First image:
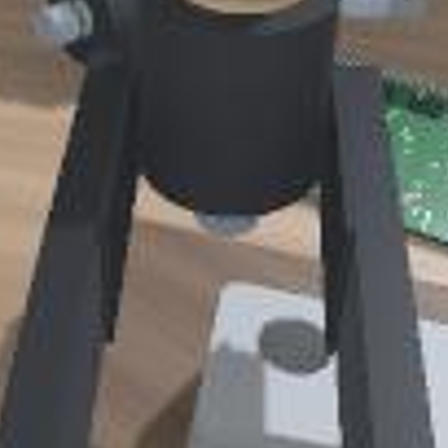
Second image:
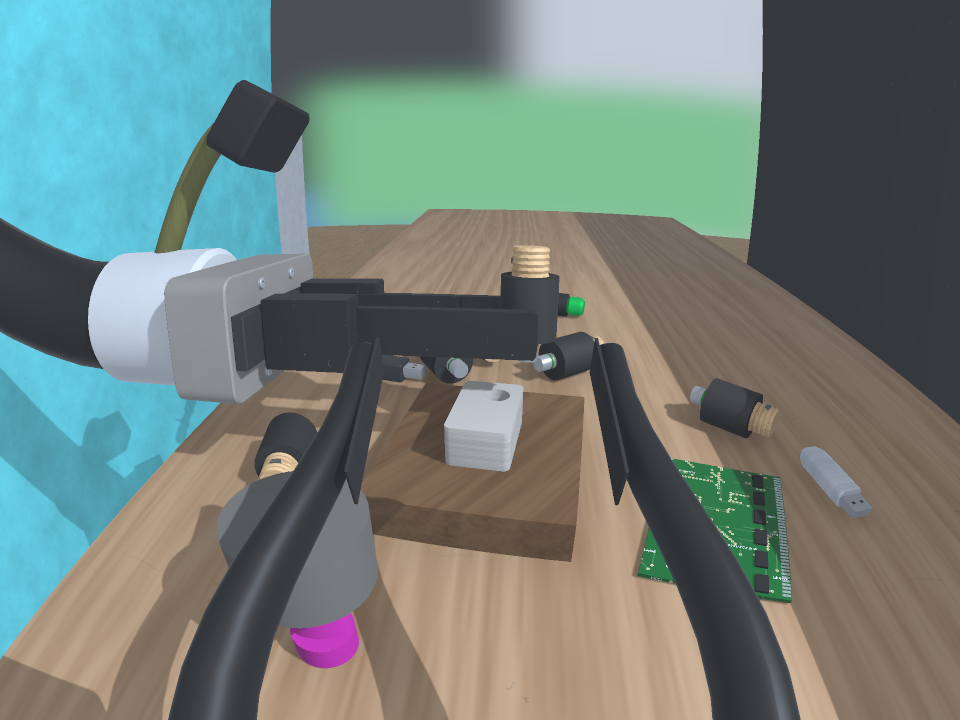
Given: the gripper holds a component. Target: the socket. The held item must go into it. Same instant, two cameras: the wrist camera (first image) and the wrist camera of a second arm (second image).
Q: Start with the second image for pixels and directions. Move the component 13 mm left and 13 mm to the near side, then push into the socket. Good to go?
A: No. Swing the component's top 6.9° to the near side, pivoting on its tip. Then make that move, and slide it straight in.
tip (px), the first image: (226, 215)
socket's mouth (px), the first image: (295, 345)
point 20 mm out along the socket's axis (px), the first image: (325, 249)
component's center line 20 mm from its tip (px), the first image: (232, 105)
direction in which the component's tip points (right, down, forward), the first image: [-0.06, 0.85, 0.52]
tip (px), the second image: (526, 359)
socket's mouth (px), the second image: (497, 395)
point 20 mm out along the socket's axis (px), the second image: (498, 354)
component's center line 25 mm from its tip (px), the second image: (529, 306)
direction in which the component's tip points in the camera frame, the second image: [-0.02, 0.96, 0.29]
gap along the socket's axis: 12 mm
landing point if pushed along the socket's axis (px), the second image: (525, 383)
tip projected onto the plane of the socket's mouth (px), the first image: (214, 273)

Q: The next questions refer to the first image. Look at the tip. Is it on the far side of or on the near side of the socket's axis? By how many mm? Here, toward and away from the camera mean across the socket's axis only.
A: 11 mm to the far side

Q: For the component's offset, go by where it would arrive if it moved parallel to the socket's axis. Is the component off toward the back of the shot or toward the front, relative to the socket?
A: Toward the back
